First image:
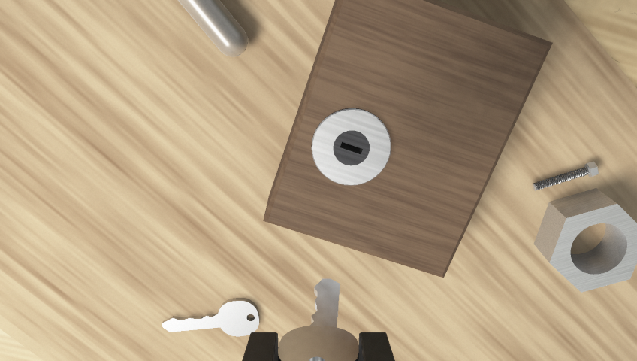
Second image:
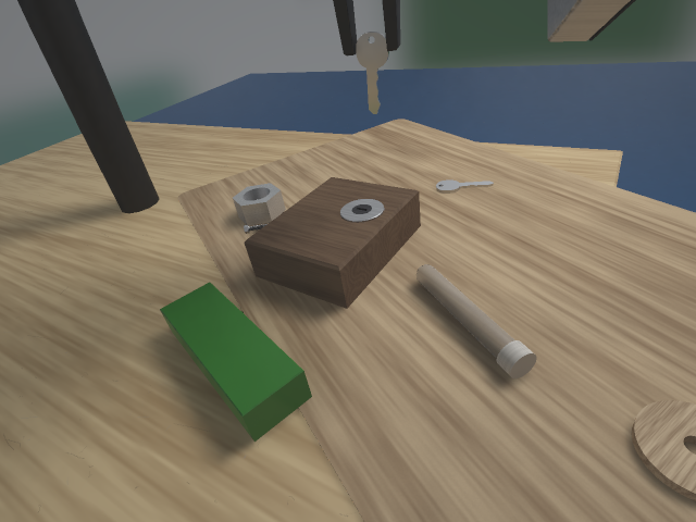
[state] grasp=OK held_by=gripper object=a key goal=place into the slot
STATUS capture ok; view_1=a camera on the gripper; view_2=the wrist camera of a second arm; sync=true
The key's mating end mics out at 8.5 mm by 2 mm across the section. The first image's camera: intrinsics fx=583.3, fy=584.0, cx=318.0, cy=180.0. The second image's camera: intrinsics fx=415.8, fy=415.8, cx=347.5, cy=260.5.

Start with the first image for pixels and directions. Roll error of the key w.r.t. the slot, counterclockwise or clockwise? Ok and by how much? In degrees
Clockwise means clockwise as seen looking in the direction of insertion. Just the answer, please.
Counterclockwise, 19.0 degrees

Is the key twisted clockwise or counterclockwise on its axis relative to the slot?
Counterclockwise

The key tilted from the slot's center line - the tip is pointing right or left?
Right

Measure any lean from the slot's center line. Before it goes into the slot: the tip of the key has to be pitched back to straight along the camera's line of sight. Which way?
Toward the lens

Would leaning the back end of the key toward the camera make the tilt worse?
Yes

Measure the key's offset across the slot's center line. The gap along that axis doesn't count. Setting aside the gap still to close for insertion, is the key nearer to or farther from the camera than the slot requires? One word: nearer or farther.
farther

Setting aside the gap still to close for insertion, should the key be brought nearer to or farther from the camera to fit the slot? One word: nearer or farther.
nearer
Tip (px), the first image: [326, 281]
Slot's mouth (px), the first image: [351, 148]
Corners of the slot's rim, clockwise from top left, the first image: [341, 141], [362, 148], [360, 154], [339, 147]
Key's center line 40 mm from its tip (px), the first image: [318, 355]
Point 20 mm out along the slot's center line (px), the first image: [354, 163]
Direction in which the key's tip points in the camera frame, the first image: [0.07, -0.30, 0.95]
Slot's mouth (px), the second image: [361, 209]
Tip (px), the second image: [375, 113]
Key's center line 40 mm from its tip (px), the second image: [372, 48]
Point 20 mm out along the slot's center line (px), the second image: [358, 183]
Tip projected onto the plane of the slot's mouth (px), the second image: [383, 191]
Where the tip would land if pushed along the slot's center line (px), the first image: [324, 212]

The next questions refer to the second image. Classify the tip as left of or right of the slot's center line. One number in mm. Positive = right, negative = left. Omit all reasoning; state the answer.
17

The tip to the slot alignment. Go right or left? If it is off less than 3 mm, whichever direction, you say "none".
Left
